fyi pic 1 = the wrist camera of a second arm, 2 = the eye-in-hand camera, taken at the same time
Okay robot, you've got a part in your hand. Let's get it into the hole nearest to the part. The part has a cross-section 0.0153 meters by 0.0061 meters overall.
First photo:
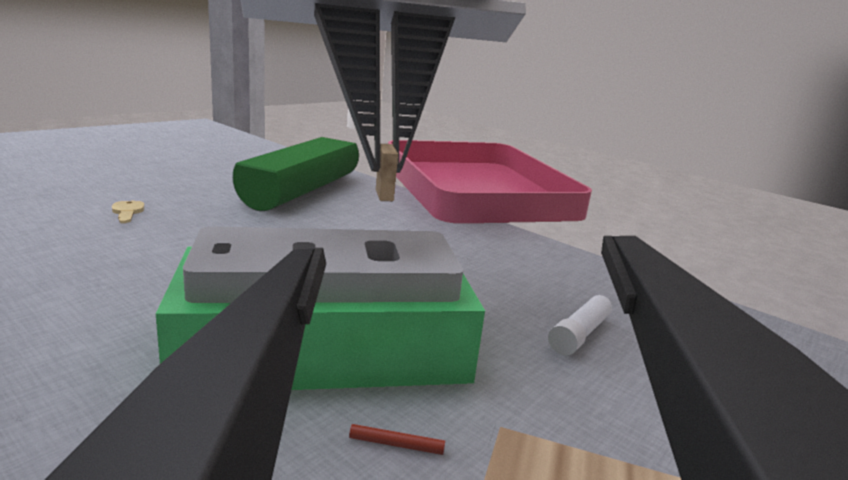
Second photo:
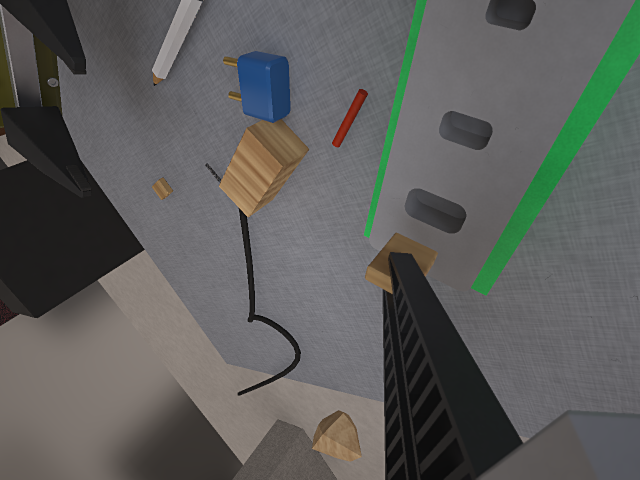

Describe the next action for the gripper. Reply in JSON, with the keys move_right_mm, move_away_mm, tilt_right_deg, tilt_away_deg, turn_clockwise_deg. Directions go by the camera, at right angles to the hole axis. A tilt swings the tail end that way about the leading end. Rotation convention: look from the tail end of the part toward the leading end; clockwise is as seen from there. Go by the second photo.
{"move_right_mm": -2.0, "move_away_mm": 0.7, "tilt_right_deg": 0, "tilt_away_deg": 0, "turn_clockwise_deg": 0}
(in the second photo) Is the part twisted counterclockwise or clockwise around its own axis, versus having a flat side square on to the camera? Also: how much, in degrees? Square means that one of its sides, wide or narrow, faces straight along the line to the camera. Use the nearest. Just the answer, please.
counterclockwise, 12°
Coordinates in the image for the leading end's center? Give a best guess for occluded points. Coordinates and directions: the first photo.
(384, 196)
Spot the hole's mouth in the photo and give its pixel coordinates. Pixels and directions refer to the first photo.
(381, 250)
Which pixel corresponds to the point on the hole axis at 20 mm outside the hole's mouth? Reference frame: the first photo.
(385, 206)
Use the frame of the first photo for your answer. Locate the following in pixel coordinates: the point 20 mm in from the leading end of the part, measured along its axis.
(388, 148)
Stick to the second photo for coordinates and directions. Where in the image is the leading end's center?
(414, 247)
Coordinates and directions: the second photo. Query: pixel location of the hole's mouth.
(434, 211)
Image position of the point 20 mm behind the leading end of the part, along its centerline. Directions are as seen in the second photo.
(388, 284)
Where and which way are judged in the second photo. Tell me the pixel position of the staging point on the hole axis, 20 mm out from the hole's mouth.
(413, 239)
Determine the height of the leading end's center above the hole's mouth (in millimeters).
23.6 mm
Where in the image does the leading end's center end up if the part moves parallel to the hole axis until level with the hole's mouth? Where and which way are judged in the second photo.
(439, 212)
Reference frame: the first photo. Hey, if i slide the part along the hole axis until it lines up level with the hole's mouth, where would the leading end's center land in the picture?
(380, 248)
